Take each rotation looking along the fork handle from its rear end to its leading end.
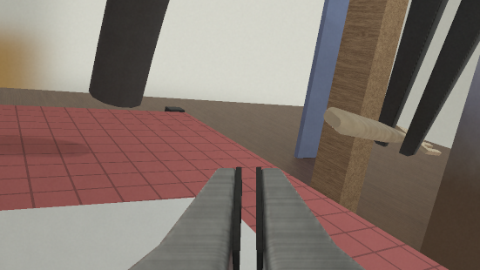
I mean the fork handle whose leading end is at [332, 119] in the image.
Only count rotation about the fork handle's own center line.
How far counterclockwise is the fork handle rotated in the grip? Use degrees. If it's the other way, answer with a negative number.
18
